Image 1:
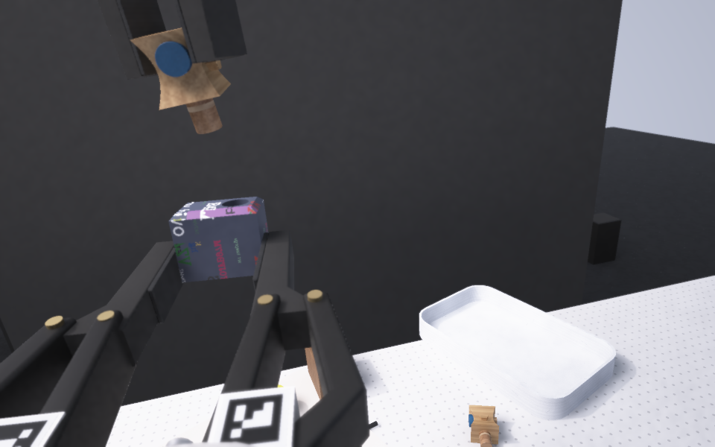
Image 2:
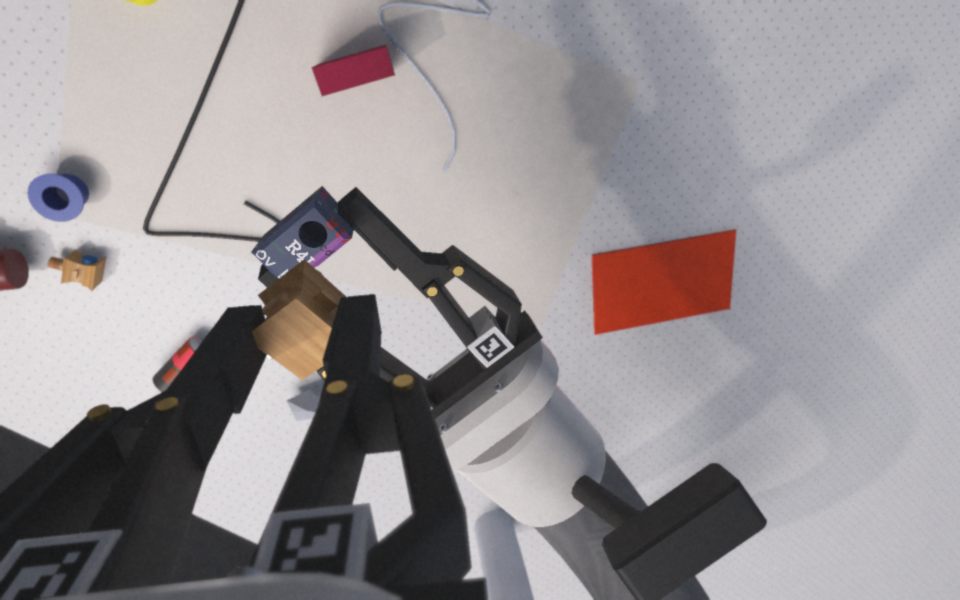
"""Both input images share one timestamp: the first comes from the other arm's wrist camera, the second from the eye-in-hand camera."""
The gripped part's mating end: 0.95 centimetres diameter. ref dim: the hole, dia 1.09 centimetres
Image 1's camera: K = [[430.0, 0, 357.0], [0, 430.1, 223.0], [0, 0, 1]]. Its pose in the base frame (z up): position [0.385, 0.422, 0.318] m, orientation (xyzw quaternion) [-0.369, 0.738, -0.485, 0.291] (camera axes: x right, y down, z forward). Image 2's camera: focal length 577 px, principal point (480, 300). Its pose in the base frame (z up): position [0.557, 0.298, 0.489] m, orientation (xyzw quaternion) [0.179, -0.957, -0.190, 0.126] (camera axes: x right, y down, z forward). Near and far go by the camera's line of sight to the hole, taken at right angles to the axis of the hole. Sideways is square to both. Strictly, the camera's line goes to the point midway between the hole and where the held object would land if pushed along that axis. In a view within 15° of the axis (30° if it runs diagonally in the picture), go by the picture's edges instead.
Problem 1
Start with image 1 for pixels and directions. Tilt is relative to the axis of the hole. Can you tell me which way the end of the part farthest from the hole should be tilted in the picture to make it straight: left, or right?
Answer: Right
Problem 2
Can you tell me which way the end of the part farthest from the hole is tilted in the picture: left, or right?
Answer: Left
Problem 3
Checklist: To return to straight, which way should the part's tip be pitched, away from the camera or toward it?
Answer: The tip should be pitched 7.9° toward the camera.
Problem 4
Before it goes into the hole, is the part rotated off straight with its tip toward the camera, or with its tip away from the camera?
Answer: It's rotated with its tip away from the camera.
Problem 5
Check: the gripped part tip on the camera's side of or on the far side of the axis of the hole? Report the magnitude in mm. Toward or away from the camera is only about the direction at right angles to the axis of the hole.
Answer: camera's side, 6.4 mm
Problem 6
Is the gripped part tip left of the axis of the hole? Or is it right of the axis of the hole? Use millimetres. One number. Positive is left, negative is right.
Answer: 4.7
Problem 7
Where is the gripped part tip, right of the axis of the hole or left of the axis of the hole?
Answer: left
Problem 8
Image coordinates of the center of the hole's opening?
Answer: (235, 202)
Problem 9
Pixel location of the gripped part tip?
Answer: (209, 129)
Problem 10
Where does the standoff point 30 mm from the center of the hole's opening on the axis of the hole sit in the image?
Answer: (222, 128)
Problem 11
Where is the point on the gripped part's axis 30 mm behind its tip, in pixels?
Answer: (178, 44)
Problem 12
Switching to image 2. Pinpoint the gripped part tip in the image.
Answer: (310, 279)
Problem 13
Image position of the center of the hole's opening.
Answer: (312, 234)
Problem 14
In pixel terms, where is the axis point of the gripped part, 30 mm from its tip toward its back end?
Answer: (300, 332)
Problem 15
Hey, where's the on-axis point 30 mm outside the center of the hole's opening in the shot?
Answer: (302, 258)
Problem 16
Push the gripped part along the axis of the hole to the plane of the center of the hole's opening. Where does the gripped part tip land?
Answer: (320, 253)
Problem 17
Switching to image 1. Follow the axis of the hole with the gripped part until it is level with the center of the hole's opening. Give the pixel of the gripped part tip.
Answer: (224, 208)
